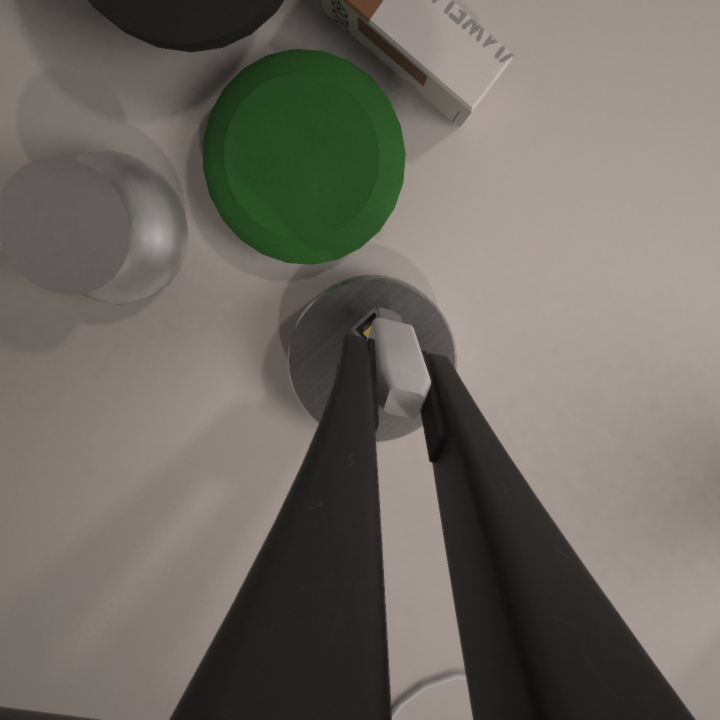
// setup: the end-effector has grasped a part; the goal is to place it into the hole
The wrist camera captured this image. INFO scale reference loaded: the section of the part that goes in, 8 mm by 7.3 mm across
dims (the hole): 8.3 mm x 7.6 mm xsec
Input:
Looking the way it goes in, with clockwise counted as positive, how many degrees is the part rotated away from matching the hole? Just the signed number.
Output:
-33
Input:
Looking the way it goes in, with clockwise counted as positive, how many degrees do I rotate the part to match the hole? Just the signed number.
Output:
+33
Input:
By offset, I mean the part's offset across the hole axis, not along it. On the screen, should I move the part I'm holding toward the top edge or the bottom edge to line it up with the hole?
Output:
bottom
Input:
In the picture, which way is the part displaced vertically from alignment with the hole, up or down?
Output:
Up
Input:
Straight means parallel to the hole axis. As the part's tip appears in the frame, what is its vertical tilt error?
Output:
Tip tilted up
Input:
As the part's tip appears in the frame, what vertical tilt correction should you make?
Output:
Tip tilted down
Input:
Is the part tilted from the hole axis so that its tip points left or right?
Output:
Left
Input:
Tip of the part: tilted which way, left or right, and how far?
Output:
3° to the left
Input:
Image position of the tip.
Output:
(386, 321)
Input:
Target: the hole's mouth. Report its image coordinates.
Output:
(372, 329)
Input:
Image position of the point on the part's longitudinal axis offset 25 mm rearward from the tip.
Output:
(393, 355)
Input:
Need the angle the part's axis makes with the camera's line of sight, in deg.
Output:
21
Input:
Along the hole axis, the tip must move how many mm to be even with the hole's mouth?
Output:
Hard to tell when looking along the axis: about 0 to 14 mm. A look from the side would settle it.
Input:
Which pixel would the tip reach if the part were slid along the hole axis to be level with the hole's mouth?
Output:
(385, 317)
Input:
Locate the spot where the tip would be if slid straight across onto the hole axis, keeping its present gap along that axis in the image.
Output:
(372, 333)
